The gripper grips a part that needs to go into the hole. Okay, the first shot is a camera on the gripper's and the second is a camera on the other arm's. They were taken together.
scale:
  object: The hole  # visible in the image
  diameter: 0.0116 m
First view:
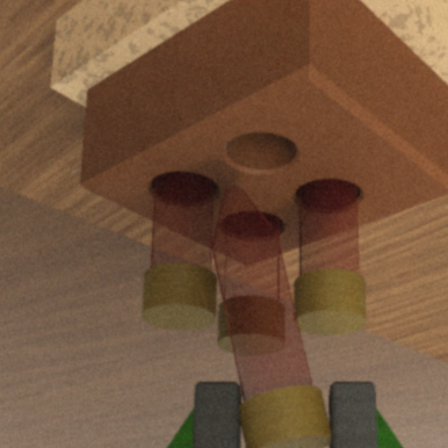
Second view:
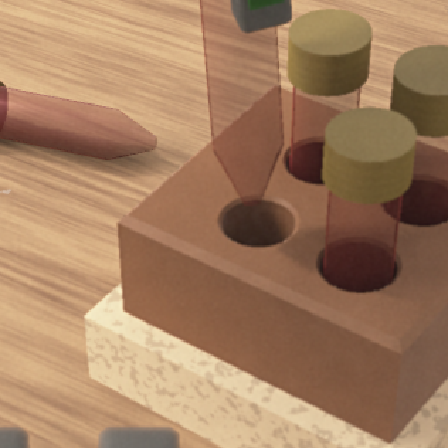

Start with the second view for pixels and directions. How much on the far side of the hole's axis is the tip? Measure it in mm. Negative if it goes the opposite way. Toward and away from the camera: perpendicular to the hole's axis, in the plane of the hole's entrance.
-4.9

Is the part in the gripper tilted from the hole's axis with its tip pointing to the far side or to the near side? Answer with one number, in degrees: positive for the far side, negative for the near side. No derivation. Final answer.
-11

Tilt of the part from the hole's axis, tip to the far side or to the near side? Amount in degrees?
near side, 11 deg

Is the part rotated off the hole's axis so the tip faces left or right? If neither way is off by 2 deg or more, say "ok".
right

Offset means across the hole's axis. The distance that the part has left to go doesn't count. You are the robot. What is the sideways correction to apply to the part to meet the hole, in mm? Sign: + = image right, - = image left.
+1.0 mm

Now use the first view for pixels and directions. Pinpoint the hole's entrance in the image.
(261, 154)

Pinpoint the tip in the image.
(233, 189)

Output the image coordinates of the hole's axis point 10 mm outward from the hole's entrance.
(260, 209)

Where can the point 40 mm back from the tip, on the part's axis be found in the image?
(285, 427)

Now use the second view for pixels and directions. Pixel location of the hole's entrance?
(258, 220)

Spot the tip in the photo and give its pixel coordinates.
(252, 201)

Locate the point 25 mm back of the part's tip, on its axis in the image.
(240, 44)

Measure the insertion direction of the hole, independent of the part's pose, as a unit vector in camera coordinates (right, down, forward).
[0.08, 0.67, 0.74]

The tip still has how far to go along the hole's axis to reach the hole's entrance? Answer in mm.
7.8 mm

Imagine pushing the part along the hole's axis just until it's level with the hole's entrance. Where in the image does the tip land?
(251, 240)

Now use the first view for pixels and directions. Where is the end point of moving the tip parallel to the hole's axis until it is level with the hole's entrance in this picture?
(233, 146)

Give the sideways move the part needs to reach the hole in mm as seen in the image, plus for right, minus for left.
+4.5 mm
